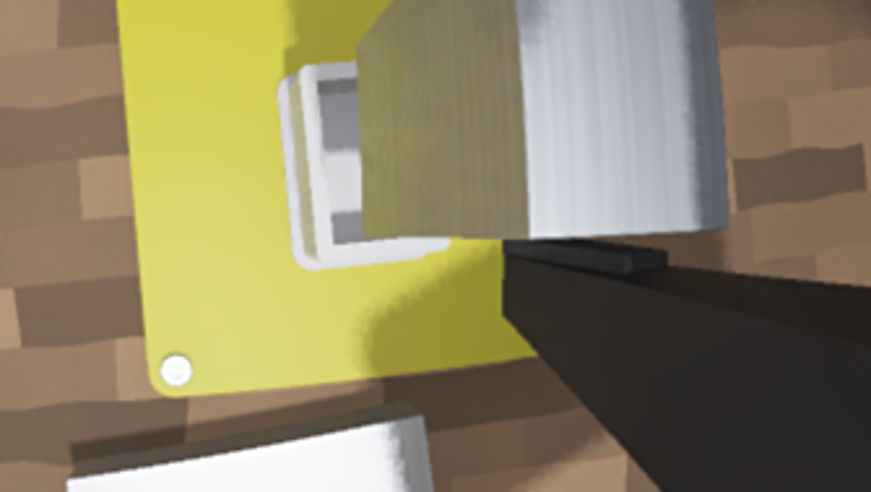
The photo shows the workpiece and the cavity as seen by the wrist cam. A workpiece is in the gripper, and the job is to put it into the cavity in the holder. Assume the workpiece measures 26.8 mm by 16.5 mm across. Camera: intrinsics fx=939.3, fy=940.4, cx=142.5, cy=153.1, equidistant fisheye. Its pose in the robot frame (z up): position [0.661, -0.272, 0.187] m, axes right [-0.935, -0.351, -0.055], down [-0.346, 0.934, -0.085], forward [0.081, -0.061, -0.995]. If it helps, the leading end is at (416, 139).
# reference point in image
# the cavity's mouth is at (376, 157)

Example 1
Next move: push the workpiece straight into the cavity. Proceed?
No. Turn the workpiece 4° anticlockwise, as seen from its back end. Then guide it straight in.

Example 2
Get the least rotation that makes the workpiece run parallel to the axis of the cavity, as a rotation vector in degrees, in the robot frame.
[0, 0, 0]

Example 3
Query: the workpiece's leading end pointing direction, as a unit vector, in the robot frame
[-0.01, 0.00, -1.00]

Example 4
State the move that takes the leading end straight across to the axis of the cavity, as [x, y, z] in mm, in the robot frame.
[-0.1, 0.0, 0.0]
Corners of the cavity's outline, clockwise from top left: (316, 80), (417, 72), (434, 234), (332, 245)
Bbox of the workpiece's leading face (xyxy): [355, 45, 475, 237]
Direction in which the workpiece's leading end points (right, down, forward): [0.06, 0.09, 0.99]
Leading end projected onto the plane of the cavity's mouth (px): (375, 157)
